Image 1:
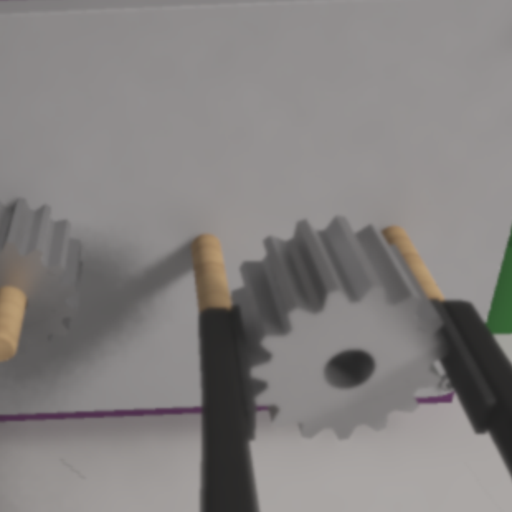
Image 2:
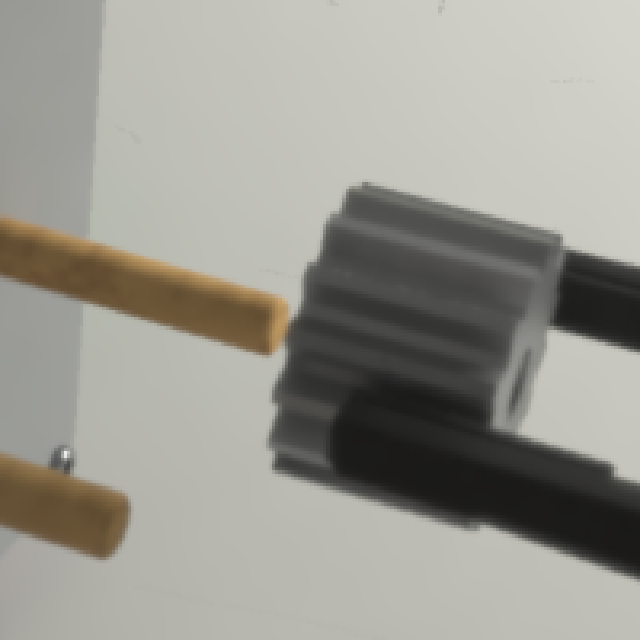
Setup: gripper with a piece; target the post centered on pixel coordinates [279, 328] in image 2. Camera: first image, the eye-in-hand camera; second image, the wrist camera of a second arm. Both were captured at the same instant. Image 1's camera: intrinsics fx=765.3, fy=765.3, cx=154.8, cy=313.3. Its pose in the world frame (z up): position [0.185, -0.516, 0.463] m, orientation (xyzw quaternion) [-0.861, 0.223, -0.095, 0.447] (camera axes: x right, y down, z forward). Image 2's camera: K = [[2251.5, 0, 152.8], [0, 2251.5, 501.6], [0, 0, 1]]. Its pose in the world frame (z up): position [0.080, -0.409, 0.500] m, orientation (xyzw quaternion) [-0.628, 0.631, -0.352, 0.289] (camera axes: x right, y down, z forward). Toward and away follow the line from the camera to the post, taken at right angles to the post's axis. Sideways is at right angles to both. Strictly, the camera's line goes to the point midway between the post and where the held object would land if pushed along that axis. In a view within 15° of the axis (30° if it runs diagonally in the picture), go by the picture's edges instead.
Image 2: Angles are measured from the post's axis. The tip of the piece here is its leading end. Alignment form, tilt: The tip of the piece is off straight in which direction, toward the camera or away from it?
The tip is off straight by 2° toward the camera.
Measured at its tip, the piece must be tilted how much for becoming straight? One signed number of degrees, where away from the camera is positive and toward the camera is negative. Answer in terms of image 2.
+2°
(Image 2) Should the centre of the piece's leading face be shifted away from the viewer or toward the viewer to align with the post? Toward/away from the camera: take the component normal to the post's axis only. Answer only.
Away
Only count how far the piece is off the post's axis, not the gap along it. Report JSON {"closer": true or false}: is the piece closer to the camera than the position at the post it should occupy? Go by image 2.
{"closer": true}
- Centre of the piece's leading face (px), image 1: (317, 292)
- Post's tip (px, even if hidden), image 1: (441, 330)
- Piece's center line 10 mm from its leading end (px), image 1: (333, 331)
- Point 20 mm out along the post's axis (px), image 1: (482, 405)
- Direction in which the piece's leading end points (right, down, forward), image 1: [-0.06, -0.59, 0.81]
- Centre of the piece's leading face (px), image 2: (320, 329)
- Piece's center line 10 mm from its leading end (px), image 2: (427, 359)
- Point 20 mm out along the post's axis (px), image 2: (460, 382)
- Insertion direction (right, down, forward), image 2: [-0.91, -0.30, 0.29]
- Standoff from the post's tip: 12.3 mm
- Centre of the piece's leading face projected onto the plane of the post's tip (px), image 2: (195, 292)
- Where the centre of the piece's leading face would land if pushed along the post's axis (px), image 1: (303, 251)
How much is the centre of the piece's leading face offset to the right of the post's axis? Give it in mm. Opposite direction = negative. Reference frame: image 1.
-15.7
